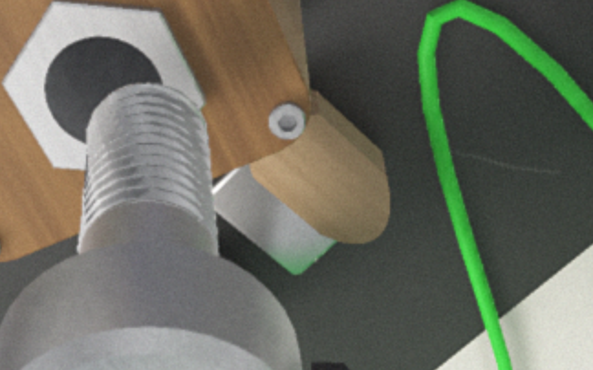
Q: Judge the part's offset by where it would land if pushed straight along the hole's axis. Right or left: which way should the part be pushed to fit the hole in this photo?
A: It should be pushed to the left.
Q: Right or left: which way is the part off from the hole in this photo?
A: It's off to the right.
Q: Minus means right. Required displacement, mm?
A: 8 mm
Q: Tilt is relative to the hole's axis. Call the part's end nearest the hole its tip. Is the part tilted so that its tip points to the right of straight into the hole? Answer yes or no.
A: no
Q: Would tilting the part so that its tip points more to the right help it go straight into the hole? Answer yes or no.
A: yes
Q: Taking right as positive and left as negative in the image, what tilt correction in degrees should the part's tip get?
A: 3°
